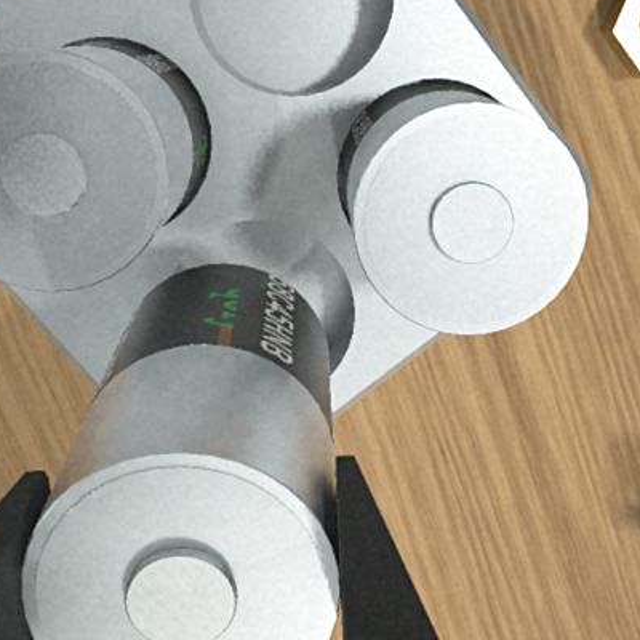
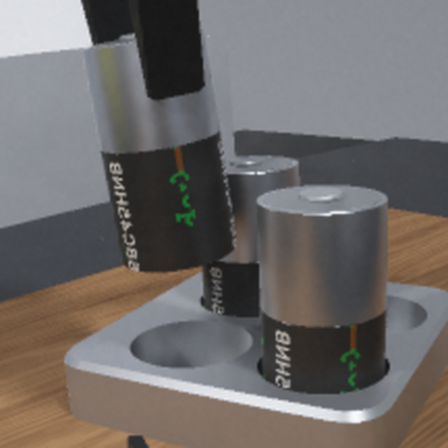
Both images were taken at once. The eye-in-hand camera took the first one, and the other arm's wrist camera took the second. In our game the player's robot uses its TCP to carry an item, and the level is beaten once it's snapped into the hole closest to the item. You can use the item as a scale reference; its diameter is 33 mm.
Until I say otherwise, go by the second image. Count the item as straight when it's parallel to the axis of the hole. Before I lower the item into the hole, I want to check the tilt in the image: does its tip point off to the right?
Yes
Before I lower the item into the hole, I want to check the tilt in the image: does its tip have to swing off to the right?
No
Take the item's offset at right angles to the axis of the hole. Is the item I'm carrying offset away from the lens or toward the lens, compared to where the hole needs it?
It's offset away from the lens.
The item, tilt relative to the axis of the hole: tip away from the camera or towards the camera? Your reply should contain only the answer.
Away
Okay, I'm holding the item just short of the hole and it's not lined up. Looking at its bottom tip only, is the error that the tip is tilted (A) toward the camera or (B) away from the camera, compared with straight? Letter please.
B
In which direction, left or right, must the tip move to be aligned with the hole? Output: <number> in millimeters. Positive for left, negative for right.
-2
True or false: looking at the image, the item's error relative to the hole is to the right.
False
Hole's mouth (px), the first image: [258, 315]
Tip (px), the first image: [225, 360]
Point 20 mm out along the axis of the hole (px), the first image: [251, 347]
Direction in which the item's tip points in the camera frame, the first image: [-0.06, -0.30, 0.95]
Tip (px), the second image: [179, 252]
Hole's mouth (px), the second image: [191, 342]
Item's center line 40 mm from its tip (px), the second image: [155, 113]
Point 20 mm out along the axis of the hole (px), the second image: [186, 276]
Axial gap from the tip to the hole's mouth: 26 mm
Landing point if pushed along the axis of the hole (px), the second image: [185, 338]
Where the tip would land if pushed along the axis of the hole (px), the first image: [237, 316]
